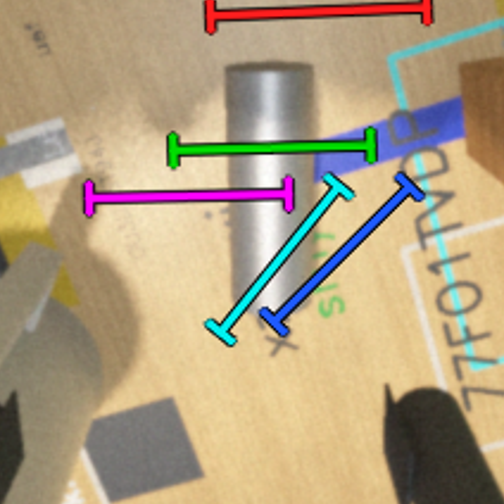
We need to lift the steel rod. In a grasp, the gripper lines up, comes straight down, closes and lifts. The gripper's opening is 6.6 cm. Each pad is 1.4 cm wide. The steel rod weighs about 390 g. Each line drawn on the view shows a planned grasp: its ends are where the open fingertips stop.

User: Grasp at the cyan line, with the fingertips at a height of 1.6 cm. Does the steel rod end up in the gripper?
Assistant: No.
